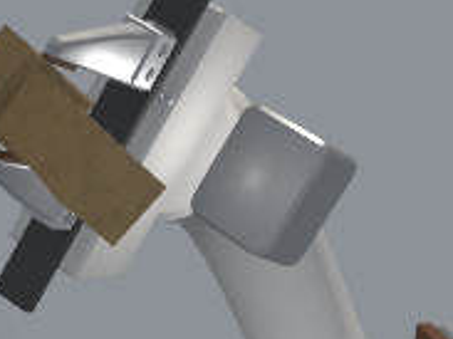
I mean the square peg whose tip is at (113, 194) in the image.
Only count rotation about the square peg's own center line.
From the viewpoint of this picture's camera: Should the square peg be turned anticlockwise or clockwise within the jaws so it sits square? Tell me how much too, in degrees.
13° anticlockwise

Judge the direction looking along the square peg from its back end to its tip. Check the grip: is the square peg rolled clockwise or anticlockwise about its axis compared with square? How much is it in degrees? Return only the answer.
13° anticlockwise

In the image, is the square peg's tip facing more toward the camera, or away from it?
toward
